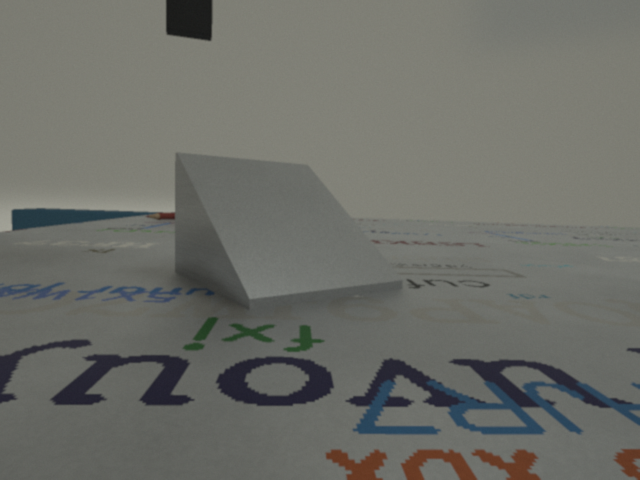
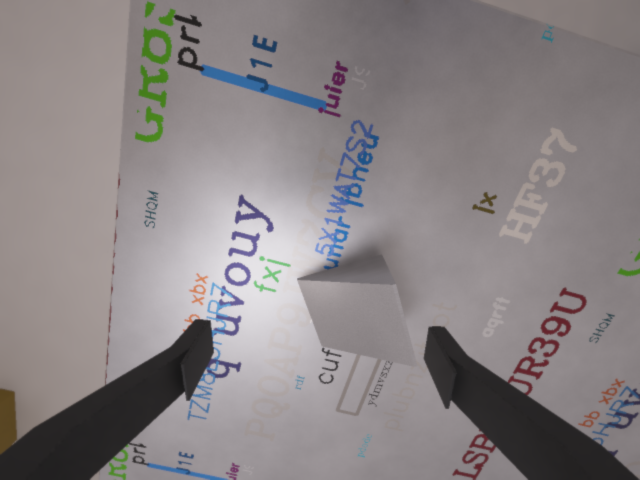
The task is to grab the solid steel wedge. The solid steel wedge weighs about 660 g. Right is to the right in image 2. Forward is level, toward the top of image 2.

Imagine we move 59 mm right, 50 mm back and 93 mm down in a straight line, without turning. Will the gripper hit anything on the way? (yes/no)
yes
